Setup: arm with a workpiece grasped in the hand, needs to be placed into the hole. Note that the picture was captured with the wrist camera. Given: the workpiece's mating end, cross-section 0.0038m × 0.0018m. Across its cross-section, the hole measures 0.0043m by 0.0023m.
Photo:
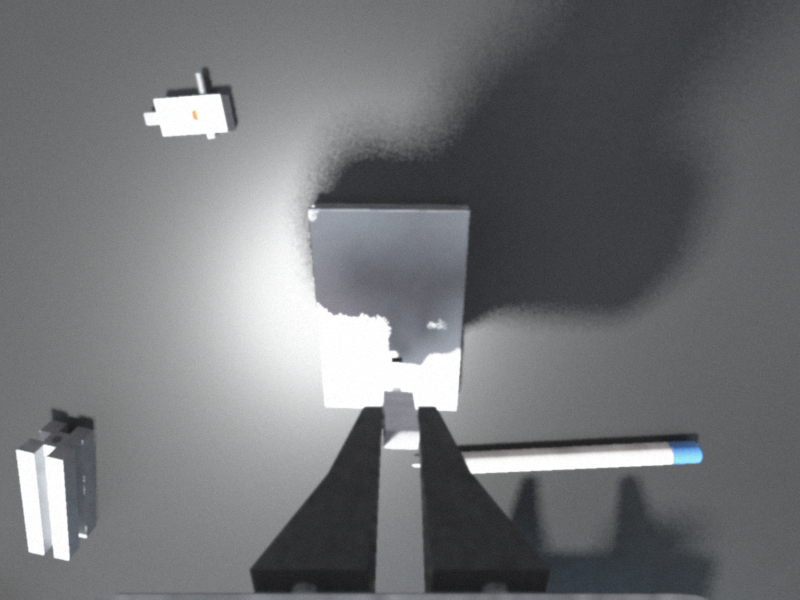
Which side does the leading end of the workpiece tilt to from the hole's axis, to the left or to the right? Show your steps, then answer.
Leading end at x=396, y=388
20 mm back along its center line: x=399, y=422
If it were straight, that would be at x=393, y=423
The difference has a component of 6.5 px to the right
At about 2.92 px/mm, that's 6.5 / 2.92 = 2.2 mm
Its back end leans asin(2.2 / 20) = 6° that way, so its leading end points to the left
Answer: left
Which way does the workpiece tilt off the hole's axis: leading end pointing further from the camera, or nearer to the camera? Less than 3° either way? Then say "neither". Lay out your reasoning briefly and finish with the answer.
Leading end at x=396, y=388
20 mm back along its center line: x=399, y=422
If it were straight, that would be at x=393, y=423
The difference has a component of 1.5 px nearer to the camera
At about 2.32 px/mm, that's 1.5 / 2.32 = 0.6 mm
Its back end leans asin(0.6 / 20) = 2° that way, so its leading end points further from the camera
Answer: neither
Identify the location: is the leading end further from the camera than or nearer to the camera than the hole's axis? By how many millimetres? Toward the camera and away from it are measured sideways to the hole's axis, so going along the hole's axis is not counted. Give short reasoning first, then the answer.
Leading end at x=396, y=388, hole at x=396, y=360
Gap along the axis ≈ 11.3 mm
Pushed straight in, it lands at x=397, y=372
Its miss has a component of 12.1 px further from the camera
Scale that way ≈ 2.09 px/mm
Offset = 12.1 / 2.09 = 5.8 mm
Answer: 5.8 mm further
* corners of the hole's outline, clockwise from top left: x=391, y=357, x=402, y=357, x=402, y=362, x=391, y=362
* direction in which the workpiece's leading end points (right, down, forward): [-0.07, -0.39, 0.92]
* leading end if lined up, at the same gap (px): x=395, y=376
